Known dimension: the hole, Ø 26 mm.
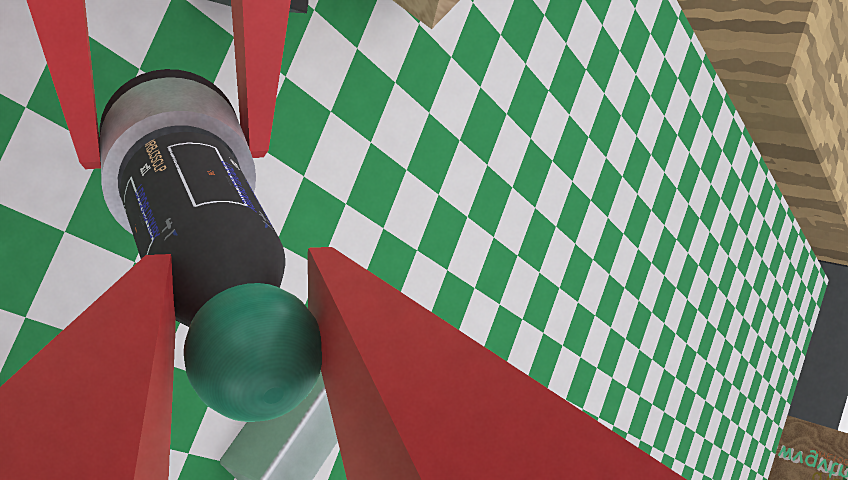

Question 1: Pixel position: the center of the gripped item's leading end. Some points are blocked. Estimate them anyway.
[181, 184]
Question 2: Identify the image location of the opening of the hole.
[180, 181]
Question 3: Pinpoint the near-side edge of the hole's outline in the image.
[169, 126]
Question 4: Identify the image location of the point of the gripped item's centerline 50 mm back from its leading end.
[239, 318]
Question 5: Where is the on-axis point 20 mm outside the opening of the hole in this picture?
[189, 224]
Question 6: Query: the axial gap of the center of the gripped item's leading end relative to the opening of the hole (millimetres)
1.6 mm
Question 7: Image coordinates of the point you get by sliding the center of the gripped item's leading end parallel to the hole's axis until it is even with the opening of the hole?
[180, 181]
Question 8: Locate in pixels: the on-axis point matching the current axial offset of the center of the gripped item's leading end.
[181, 184]
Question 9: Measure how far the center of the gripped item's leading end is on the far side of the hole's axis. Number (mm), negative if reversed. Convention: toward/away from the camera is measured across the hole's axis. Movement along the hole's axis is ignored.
0.0
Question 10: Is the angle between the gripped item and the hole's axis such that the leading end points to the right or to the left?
left
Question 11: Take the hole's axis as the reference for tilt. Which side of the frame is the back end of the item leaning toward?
Right
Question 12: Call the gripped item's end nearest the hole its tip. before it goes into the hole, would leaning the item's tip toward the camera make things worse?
yes
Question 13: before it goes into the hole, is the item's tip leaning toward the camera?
yes
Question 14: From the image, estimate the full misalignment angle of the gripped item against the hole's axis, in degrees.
7 degrees
